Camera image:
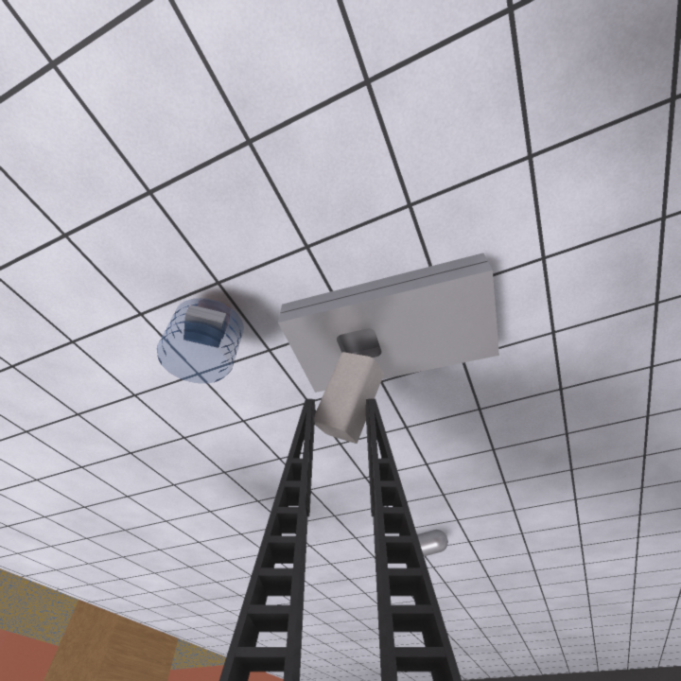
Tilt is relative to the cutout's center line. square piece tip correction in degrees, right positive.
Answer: -23
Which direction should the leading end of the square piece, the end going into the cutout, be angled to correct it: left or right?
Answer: left
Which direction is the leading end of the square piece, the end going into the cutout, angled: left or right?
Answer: right
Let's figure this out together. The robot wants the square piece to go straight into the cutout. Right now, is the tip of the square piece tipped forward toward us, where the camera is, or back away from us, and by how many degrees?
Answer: Forward toward us, 22 degrees.
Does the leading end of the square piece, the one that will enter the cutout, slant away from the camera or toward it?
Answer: toward
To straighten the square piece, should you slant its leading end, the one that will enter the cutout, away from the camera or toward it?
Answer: away
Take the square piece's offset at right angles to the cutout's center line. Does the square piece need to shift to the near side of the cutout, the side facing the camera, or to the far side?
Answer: near
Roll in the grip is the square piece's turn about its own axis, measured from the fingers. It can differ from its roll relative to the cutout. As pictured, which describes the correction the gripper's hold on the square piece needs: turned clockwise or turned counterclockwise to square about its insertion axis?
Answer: It needs to be turned clockwise.
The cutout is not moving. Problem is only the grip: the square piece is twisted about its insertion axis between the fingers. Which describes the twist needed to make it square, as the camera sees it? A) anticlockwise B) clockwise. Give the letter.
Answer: B
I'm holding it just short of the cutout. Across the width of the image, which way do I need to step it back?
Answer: To the left.
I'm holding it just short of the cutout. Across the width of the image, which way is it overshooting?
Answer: To the right.
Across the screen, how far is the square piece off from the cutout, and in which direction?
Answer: 1.1 mm to the right
